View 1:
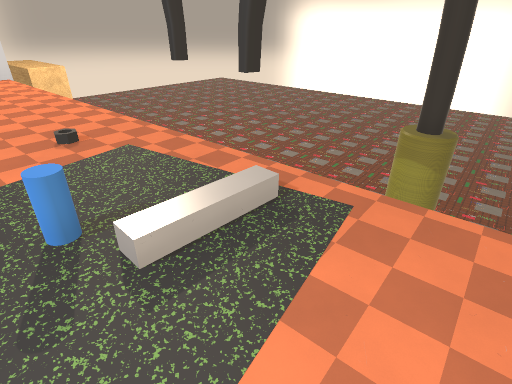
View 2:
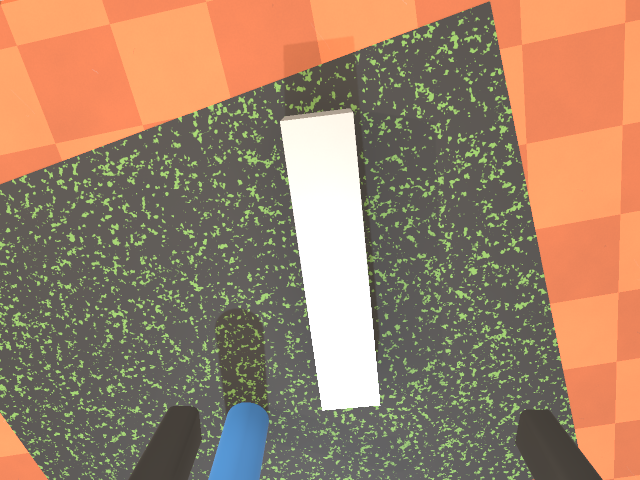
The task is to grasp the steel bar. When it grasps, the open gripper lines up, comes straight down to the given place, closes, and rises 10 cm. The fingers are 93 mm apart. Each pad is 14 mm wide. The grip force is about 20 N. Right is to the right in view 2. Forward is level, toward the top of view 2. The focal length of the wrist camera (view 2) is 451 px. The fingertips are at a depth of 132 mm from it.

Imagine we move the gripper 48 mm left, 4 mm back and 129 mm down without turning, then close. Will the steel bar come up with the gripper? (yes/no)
no
